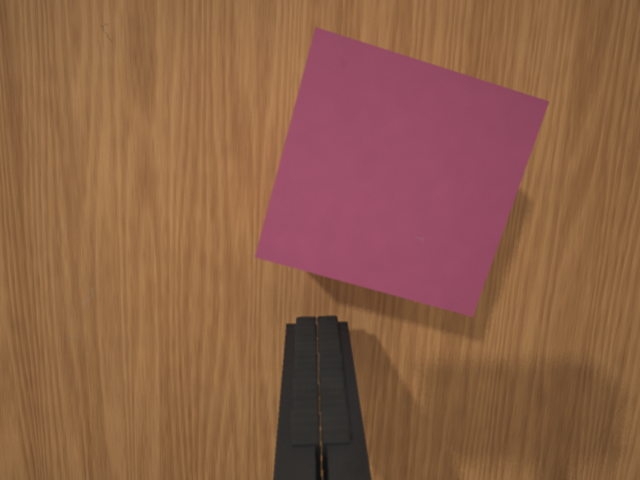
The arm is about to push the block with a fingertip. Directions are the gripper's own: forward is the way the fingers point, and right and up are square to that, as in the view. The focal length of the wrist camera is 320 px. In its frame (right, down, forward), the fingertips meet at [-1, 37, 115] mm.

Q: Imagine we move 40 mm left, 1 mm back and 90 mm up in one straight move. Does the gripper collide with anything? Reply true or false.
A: true
